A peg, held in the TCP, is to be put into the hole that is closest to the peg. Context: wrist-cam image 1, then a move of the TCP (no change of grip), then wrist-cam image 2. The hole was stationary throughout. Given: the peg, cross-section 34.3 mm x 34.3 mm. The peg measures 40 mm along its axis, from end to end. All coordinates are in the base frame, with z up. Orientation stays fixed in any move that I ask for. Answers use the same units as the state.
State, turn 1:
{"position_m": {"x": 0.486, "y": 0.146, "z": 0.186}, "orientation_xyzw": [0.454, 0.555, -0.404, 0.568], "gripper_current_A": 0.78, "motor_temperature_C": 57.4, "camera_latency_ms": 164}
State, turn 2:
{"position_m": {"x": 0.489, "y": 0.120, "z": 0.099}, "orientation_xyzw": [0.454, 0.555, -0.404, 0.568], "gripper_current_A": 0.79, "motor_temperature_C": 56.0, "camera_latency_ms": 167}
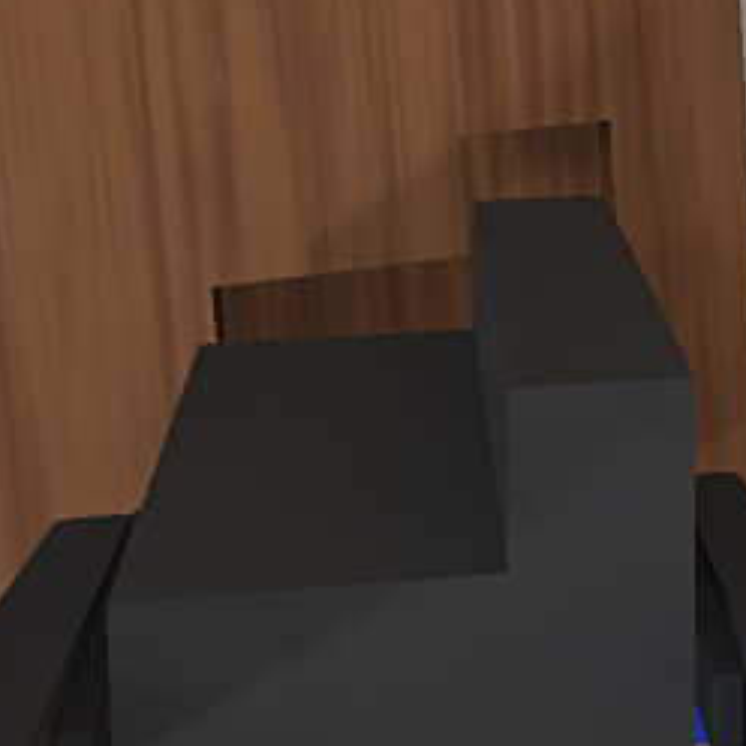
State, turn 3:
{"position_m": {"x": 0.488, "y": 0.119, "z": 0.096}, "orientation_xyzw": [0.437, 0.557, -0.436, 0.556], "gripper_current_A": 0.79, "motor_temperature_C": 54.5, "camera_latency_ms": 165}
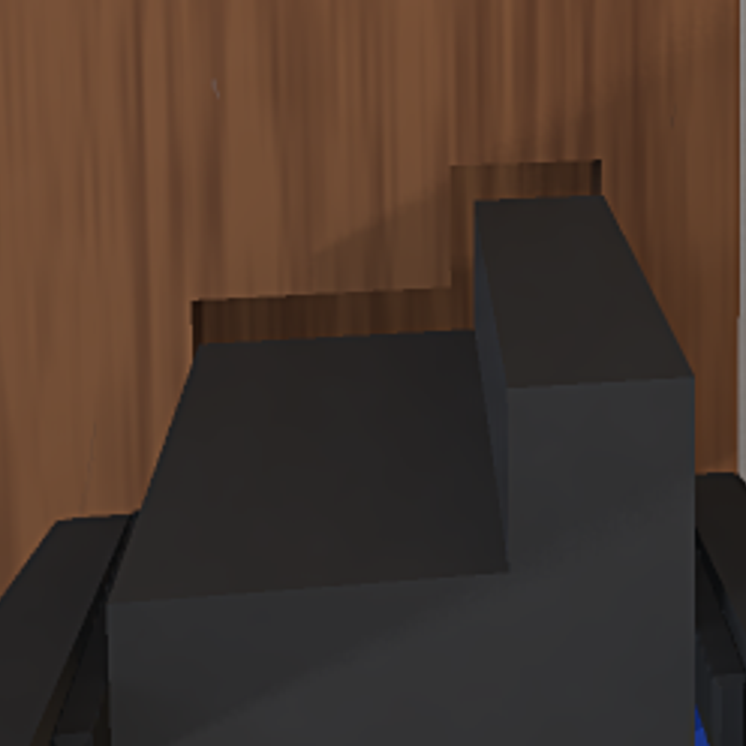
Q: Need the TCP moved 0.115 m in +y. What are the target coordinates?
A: {"x": 0.488, "y": 0.234, "z": 0.096}

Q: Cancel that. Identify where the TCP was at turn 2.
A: {"x": 0.489, "y": 0.120, "z": 0.099}
